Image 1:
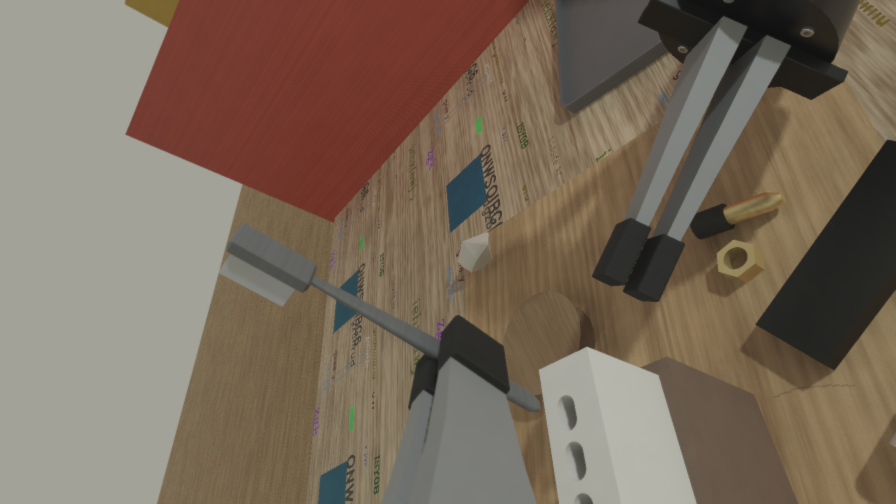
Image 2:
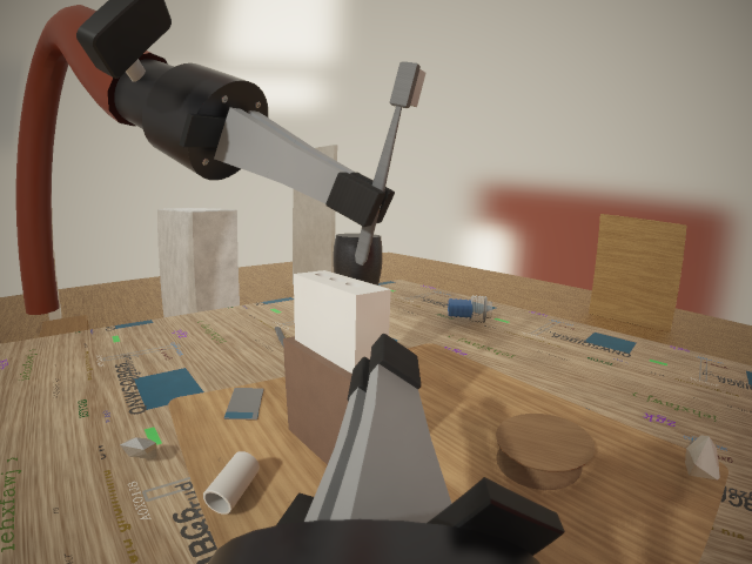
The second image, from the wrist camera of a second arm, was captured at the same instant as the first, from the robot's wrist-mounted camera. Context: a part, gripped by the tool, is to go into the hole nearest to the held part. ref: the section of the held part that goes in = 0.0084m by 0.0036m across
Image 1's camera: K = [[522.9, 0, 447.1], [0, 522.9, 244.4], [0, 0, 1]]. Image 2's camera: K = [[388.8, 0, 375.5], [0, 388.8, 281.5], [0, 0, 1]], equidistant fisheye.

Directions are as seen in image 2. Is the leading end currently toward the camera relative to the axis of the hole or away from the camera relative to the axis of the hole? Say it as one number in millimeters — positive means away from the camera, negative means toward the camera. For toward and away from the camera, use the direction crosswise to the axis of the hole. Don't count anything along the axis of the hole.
+1.0

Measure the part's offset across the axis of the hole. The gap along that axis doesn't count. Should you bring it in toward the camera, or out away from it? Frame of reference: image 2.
In toward the camera

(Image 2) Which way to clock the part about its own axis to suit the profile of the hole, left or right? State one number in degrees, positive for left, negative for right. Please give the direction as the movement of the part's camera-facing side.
+16

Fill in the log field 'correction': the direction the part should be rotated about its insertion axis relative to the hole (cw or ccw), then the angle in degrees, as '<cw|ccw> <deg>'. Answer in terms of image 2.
cw 16

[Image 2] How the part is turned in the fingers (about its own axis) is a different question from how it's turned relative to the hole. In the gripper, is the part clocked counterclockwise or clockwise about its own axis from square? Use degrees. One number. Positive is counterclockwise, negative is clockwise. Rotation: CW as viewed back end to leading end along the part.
-11

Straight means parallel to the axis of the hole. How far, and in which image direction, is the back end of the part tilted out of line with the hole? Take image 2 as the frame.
12° to the right

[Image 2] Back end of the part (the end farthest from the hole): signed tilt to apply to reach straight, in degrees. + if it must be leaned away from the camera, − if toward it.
9°

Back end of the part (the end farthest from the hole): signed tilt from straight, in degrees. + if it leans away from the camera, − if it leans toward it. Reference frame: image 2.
-9°

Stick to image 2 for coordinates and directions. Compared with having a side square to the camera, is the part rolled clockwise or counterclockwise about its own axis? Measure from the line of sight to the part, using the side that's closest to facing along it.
Clockwise
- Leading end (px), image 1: (537, 406)
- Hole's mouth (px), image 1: (566, 412)
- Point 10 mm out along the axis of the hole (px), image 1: (548, 407)
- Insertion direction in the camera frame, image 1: [0.78, 0.36, 0.51]
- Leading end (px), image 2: (359, 263)
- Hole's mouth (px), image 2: (354, 284)
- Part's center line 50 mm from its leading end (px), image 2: (380, 180)
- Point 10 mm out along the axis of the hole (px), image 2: (355, 267)
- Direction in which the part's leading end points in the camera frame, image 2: [-0.24, 0.91, 0.35]
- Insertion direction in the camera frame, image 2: [-0.03, 0.98, 0.21]
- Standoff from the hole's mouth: 12.4 mm
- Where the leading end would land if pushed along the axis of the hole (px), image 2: (359, 284)
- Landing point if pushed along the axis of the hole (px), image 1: (561, 412)
